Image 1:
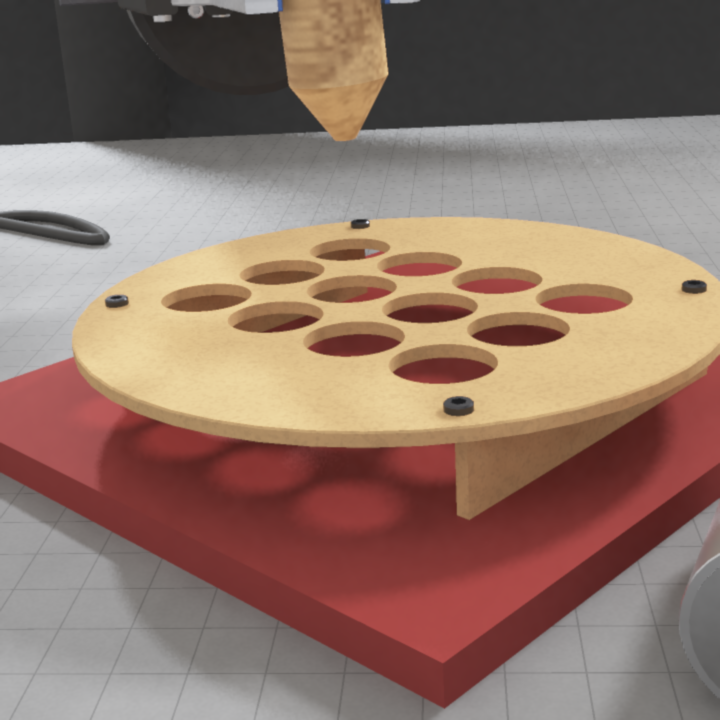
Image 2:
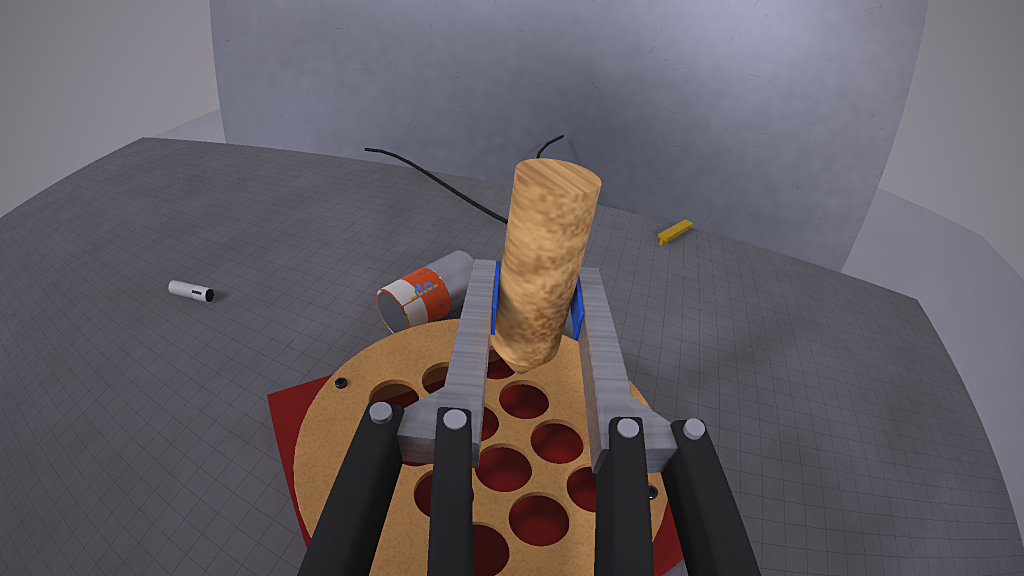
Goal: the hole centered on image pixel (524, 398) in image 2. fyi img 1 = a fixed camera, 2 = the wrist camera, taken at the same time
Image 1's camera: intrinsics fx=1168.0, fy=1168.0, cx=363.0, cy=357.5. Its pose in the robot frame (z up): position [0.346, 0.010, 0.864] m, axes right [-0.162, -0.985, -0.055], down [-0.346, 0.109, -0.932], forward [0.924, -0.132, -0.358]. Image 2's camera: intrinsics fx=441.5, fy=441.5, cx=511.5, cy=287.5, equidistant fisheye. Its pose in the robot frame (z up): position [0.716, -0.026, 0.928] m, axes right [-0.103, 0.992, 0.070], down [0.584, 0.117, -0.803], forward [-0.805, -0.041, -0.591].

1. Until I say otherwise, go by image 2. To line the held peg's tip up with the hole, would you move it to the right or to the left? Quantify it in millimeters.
Right, 3.4 mm

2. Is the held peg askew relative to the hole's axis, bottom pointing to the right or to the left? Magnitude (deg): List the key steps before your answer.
Bottom at [519, 369]
50 mm back along its center line: [544, 246]
If it were straight, that would be at [534, 244]
The difference has a component of 10.6 px to the right
At about 3.6 px/mm, that's 10.6 / 3.6 = 2.9 mm
Its back end leans asin(2.9 / 50) = 3° that way, so its bottom points to the left
Final answer: Left, 3°

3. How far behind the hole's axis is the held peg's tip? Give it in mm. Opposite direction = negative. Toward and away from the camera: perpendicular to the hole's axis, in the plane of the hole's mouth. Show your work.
Image 2: bottom at [519, 369], hole at [524, 398]
Image 1: bottom at [345, 138], hole at [353, 338]
Let g be the gap along the axis, d the offset away from image 2's camera, and s the offset to the right in image 2
s ≈ -3.4 mm
In image 2 it looks 10.1 mm out along the axis: 0.64 g + 0.77 d + 0.01 s = 10.1
In image 1 it looks 45.5 mm out along the axis: 0.94 g - 0.34 d - 0.04 s = 45.5
Solving: g = 40.8 mm, d = -20.7 mm
Final answer: -20.7
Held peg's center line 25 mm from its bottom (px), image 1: [332, 25]
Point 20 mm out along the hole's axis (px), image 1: [348, 252]
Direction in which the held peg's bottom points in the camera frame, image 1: [0.11, 0.92, 0.37]
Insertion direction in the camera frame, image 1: [0.06, 0.93, 0.36]
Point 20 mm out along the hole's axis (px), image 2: [528, 368]
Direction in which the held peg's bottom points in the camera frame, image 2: [-0.13, 0.80, 0.59]
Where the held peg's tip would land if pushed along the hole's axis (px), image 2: [511, 435]
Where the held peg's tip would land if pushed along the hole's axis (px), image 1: [355, 308]

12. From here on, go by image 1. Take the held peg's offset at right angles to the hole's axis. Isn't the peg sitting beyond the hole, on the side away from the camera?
Yes

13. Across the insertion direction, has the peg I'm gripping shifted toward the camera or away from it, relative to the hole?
It has shifted away from the camera.
